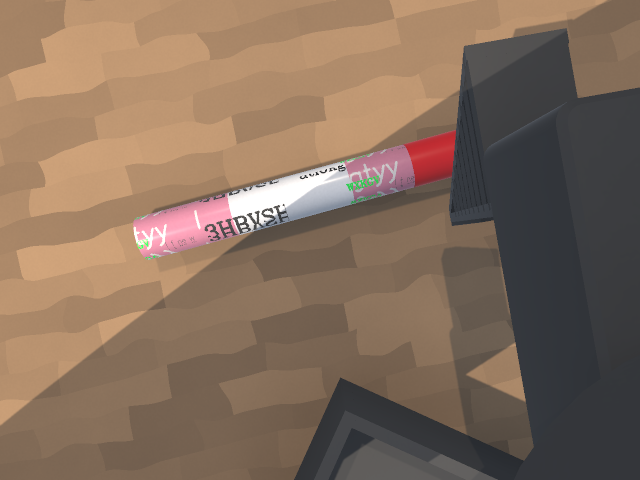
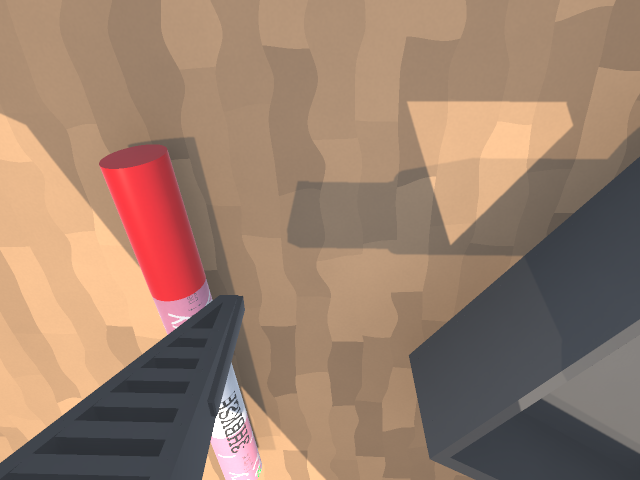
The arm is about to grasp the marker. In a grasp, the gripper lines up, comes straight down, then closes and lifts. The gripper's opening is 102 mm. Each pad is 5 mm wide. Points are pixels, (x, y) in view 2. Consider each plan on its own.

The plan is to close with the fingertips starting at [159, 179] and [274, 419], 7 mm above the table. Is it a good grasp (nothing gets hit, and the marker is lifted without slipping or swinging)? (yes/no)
no

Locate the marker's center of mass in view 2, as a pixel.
[202, 353]

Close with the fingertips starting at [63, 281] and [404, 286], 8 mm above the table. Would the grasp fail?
No.

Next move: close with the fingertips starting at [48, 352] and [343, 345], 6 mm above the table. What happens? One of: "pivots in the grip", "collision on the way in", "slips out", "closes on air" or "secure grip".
secure grip

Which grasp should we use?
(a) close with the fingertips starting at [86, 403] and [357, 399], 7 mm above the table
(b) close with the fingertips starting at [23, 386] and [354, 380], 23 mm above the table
(a)
